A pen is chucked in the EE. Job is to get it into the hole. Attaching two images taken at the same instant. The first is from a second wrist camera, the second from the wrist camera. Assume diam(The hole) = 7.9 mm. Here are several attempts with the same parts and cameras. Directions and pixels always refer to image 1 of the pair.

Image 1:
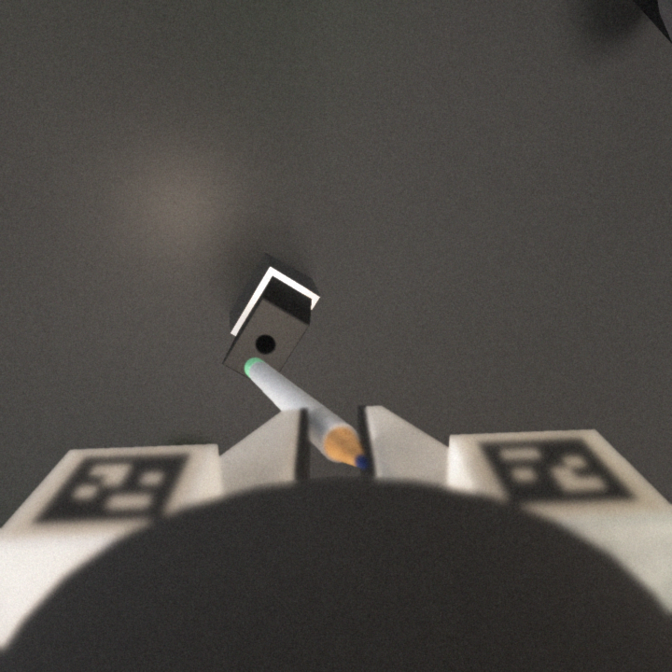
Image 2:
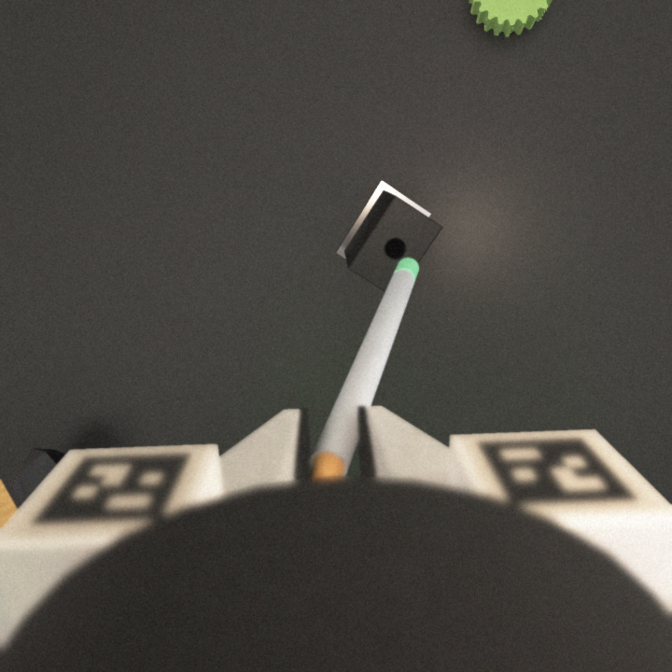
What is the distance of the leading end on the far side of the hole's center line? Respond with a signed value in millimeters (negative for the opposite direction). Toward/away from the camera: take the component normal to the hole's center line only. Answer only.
-1.1
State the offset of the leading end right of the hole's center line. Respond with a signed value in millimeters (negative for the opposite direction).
-1.3
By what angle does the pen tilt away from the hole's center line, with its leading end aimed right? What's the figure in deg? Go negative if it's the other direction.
-11
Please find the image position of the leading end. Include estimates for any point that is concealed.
(254, 367)

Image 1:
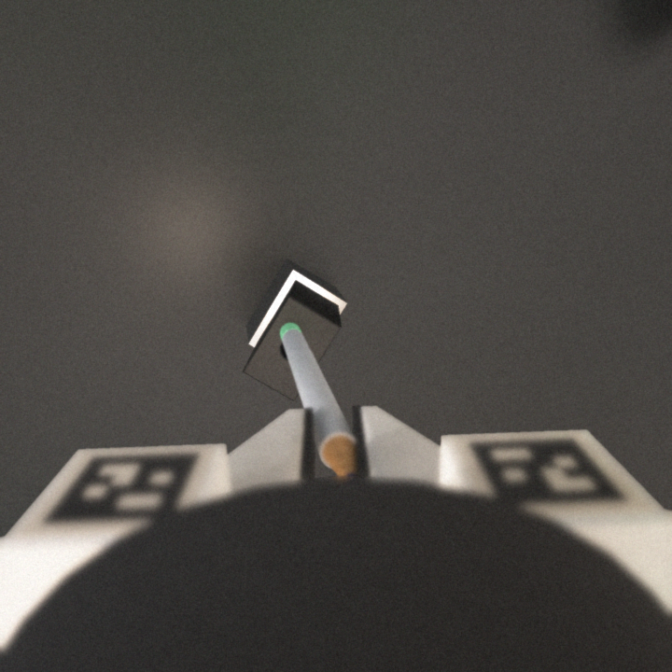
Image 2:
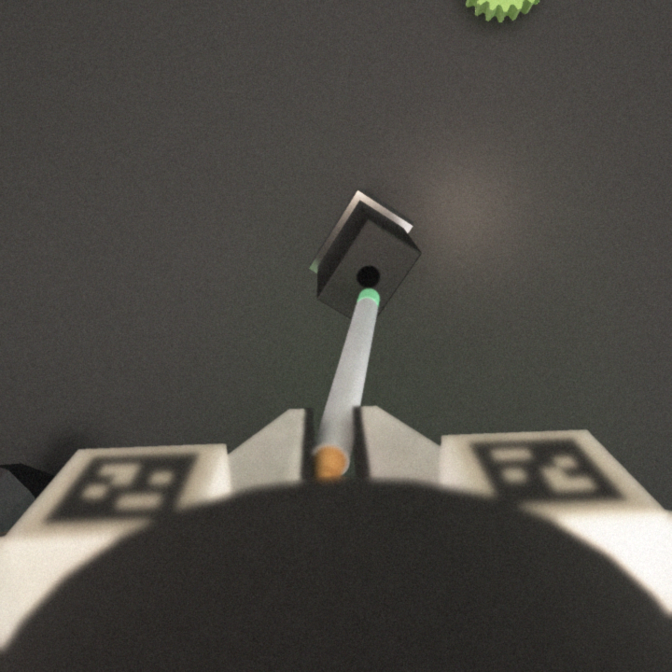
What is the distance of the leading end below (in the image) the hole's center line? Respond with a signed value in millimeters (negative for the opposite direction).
-6.9
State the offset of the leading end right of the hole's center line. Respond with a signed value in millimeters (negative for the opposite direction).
-0.3
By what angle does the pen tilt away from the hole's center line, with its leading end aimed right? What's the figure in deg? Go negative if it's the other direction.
-9
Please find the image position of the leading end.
(290, 332)
